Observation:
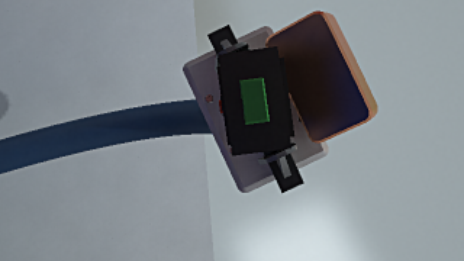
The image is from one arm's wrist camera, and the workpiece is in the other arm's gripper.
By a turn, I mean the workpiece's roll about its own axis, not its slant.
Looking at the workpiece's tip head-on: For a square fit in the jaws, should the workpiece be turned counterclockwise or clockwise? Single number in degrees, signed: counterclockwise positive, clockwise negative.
18

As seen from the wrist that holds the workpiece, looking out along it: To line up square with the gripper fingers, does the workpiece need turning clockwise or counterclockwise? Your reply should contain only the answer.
clockwise

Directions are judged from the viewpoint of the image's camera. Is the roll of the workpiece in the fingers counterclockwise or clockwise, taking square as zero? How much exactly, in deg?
clockwise, 18 degrees

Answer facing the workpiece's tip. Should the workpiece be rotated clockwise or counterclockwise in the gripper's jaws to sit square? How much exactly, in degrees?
counterclockwise, 18 degrees
